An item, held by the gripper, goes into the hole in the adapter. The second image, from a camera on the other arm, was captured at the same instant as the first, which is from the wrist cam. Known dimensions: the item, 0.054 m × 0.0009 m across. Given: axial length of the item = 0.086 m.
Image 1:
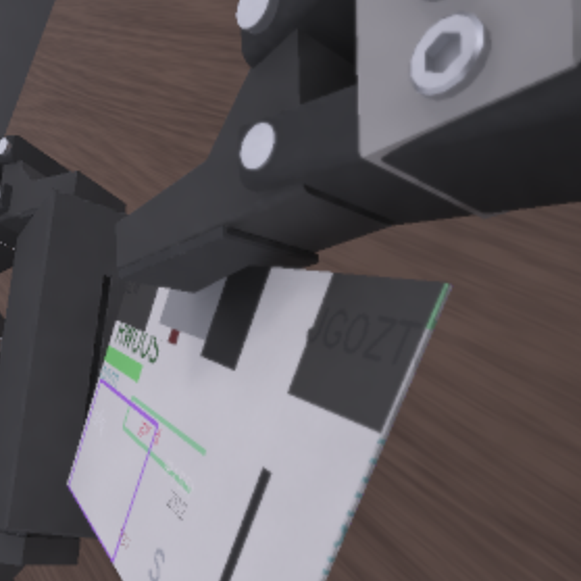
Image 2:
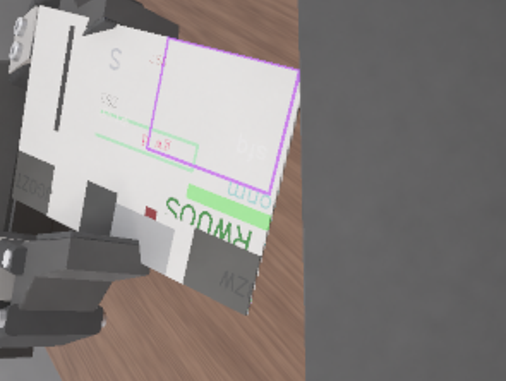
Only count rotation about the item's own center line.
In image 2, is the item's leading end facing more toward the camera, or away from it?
Toward

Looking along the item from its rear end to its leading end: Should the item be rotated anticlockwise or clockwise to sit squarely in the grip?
Anticlockwise

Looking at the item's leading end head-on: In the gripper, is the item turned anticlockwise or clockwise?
Anticlockwise

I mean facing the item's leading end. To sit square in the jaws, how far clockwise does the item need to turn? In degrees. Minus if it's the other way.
+14
